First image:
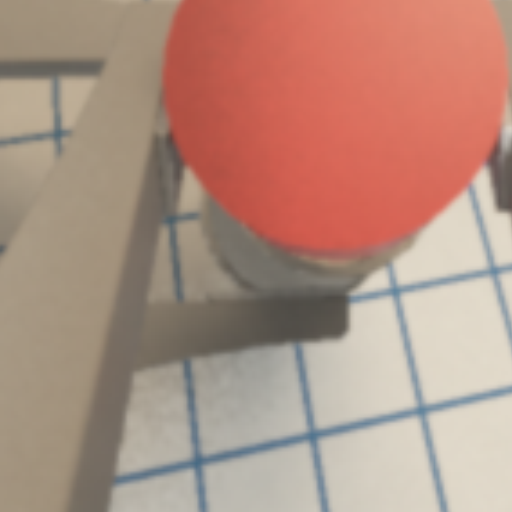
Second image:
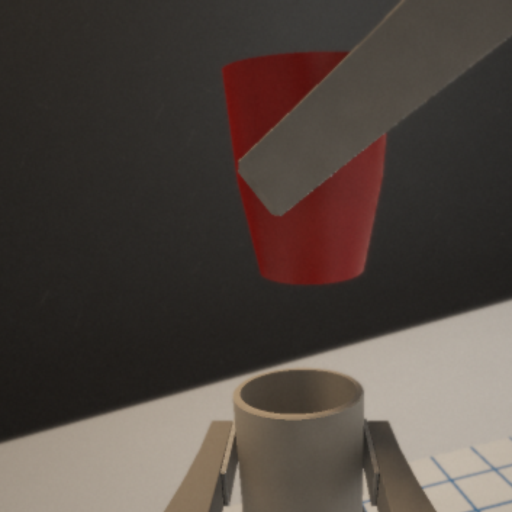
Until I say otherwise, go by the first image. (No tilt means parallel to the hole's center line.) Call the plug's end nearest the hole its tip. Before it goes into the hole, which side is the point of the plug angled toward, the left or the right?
It's angled toward the right.
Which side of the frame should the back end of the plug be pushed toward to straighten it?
Right
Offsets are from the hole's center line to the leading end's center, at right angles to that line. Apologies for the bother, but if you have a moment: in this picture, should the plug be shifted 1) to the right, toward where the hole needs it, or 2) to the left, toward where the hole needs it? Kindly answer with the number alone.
1
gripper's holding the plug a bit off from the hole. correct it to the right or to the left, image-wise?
to the right
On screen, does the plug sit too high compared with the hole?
No
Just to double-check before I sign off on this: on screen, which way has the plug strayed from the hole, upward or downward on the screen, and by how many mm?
Downward, 4 mm
